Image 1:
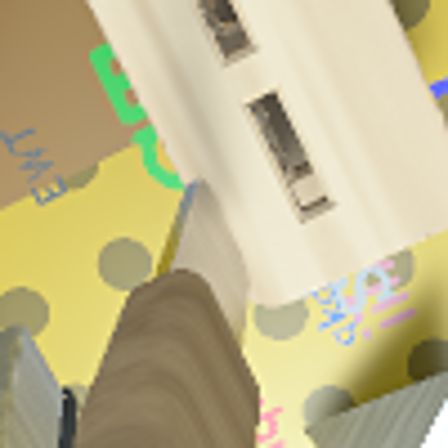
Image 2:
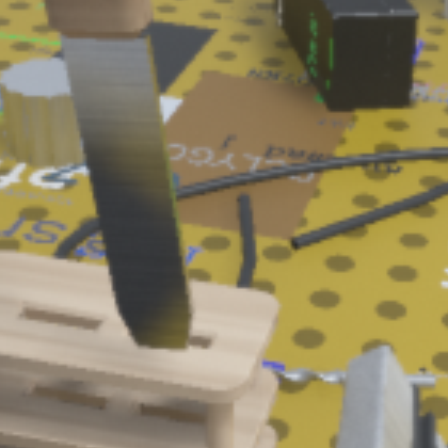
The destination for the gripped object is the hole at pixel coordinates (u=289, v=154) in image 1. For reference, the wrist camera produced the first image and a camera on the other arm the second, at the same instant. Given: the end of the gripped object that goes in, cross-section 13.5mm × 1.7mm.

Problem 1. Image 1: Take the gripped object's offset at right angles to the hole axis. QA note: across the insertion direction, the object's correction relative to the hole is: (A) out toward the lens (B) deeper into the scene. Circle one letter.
A
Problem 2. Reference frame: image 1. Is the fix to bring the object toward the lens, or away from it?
Toward the lens, 6 mm.
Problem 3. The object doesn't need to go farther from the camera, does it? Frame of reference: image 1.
No, it doesn't.
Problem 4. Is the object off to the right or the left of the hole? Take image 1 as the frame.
It's off to the left.
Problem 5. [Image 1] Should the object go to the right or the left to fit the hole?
It should go to the right.
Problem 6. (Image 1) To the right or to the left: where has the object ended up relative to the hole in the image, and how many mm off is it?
To the left, 9 mm
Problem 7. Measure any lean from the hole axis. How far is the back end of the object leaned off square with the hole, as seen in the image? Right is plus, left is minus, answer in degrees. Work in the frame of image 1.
-3°
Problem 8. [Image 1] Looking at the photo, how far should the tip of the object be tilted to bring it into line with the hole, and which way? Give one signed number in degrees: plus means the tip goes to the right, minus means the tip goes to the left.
-3°
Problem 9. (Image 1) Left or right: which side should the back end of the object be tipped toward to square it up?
Right
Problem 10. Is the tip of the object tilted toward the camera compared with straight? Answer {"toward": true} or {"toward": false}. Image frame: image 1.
{"toward": false}
